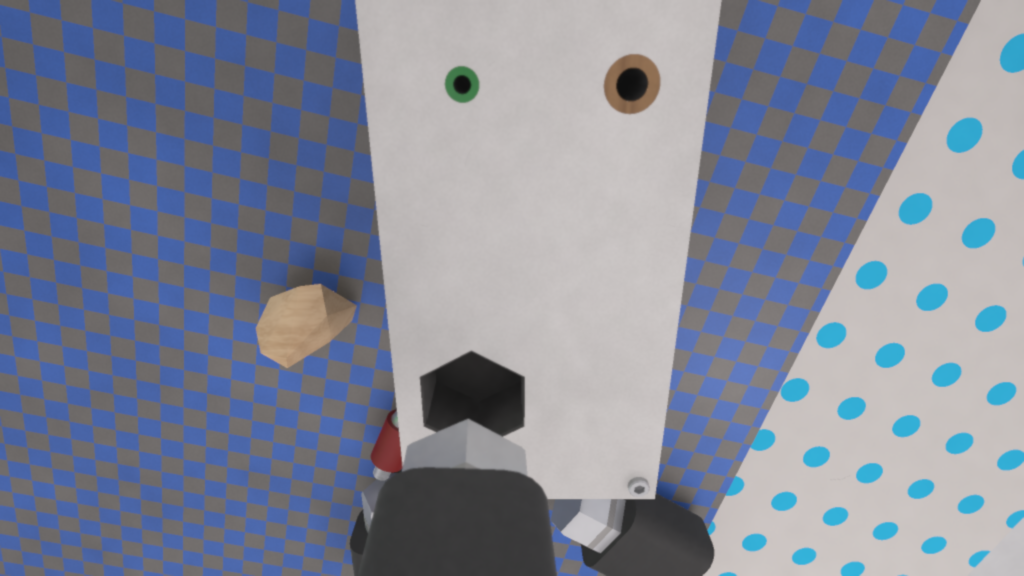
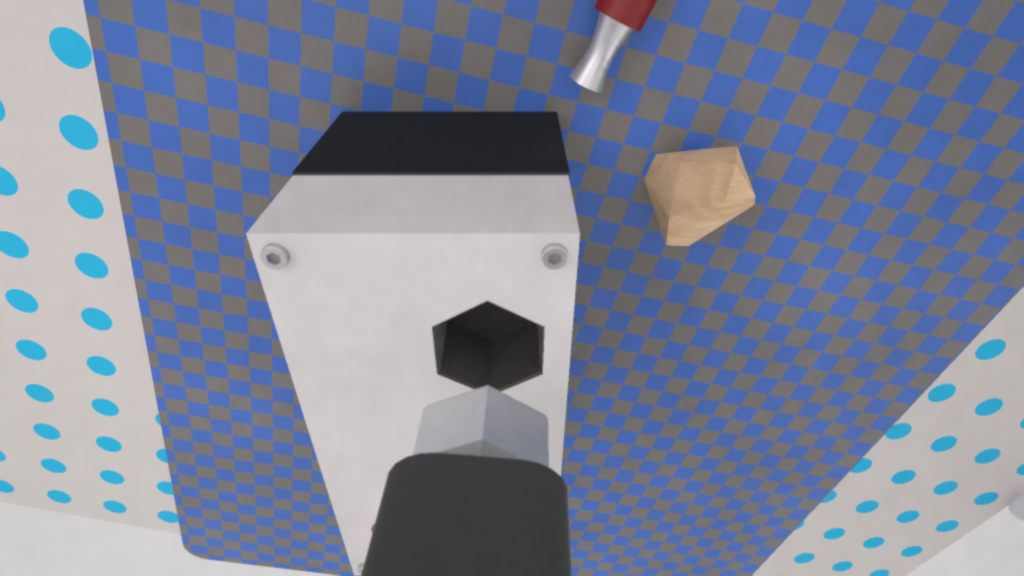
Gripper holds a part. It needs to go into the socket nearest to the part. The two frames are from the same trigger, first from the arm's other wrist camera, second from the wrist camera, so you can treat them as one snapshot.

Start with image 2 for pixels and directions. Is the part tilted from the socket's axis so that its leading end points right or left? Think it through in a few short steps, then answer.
Leading end at (484, 432)
30 mm back along its center line: (471, 564)
If it were straight, that would be at (477, 565)
The difference has a component of 6.5 px left
At about 5.65 px/mm, that's 6.5 / 5.65 = 1.2 mm
Its back end leans asin(1.2 / 30) = 2° that way, so its leading end points right
=> Right
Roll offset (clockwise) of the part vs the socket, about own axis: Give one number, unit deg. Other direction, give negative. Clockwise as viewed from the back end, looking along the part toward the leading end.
4
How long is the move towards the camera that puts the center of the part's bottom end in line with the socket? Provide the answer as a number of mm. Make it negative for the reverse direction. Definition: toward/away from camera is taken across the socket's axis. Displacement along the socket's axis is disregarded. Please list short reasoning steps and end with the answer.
Image 2: leading end at (484, 432), socket at (489, 351)
Image 1: leading end at (465, 470), socket at (473, 402)
Let g be the gap along the axis, d the offset away from image 2's camera, and s the offset to the right in image 2
s ≈ 0.0 mm
In image 2 it looks 17.8 mm out along the axis: 0.66 g + 0.75 d = 17.8
In image 1 it looks 15.6 mm out along the axis: 0.58 g - 0.81 d + 0.05 s = 15.6
Solving: g = 26.9 mm, d = 0.0 mm
=> 0.0
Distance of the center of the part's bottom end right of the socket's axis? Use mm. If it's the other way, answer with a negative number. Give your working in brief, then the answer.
Leading end at (484, 432), socket at (489, 351)
Gap along the axis ≈ 26.9 mm
Pushed straight in, it lands at (489, 351)
Its miss has a component of 0.0 px right
Scale that way ≈ 3.83 px/mm
Offset = 0.0 / 3.83 = 0.0 mm
=> 0.0
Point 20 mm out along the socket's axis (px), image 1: (467, 450)
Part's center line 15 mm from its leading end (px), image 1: (462, 521)
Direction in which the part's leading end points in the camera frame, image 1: [-0.04, -0.40, 0.92]
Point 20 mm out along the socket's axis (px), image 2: (486, 408)
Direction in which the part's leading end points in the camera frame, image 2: [0.04, -0.57, 0.82]
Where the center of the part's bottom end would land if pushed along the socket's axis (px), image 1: (473, 402)
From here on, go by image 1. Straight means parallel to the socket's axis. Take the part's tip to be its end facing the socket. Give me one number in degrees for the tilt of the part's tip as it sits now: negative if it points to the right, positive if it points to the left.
+2°
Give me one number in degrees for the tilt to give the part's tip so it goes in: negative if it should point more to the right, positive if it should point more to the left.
-2°
